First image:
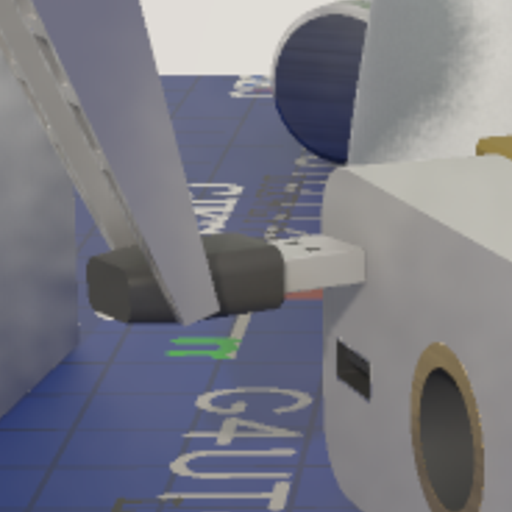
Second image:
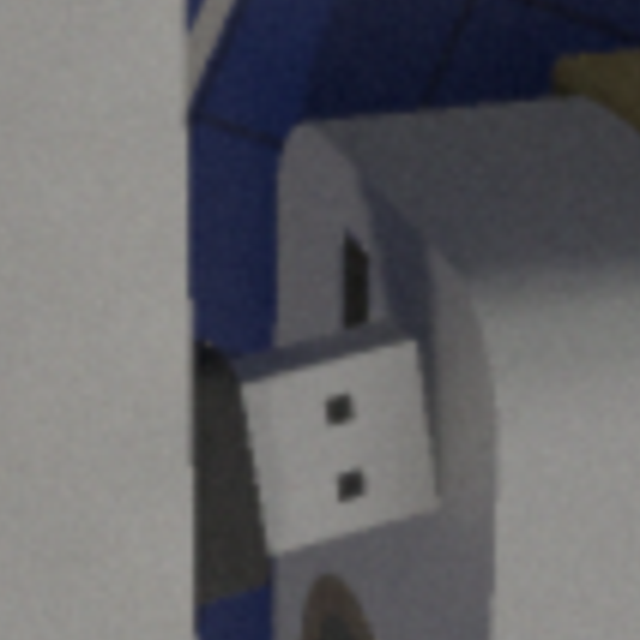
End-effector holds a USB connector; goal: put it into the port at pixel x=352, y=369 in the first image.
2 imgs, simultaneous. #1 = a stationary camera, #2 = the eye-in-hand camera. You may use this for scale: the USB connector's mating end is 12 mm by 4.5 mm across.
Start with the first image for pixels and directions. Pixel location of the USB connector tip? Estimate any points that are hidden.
[343, 257]
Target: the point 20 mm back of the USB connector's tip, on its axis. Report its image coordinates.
[200, 277]
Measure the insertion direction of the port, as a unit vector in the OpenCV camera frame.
[0.87, -0.08, 0.48]
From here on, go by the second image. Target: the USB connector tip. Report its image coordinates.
[417, 411]
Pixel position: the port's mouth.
[355, 328]
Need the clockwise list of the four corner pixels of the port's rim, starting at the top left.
[345, 231], [369, 257], [366, 425], [343, 396]
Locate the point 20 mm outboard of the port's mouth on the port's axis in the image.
[73, 362]
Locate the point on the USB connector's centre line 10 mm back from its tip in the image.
[270, 452]
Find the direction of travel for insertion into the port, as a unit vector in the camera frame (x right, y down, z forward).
[0.94, -0.08, 0.32]
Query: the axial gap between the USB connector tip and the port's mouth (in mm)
1.0 mm
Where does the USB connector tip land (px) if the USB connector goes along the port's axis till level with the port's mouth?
[431, 409]
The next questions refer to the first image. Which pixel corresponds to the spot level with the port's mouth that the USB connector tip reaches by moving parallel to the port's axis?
[350, 257]
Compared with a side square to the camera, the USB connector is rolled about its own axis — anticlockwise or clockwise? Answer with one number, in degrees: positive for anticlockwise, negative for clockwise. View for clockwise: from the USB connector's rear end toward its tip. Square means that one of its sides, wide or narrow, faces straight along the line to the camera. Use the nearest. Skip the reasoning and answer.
-13
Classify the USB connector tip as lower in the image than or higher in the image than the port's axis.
higher
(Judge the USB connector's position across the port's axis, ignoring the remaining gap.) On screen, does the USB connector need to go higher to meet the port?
No
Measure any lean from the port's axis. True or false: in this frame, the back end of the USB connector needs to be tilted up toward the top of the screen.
True
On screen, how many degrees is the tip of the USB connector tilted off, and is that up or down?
2°, up
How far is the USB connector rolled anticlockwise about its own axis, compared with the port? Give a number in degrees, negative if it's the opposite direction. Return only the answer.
3
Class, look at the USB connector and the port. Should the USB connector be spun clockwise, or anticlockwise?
clockwise
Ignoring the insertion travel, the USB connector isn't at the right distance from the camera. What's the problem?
It's too close to the camera.
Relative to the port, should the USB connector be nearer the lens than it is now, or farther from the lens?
Farther
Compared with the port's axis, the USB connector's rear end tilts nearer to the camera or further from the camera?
nearer
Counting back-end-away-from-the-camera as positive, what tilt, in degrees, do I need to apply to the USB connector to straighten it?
8 degrees
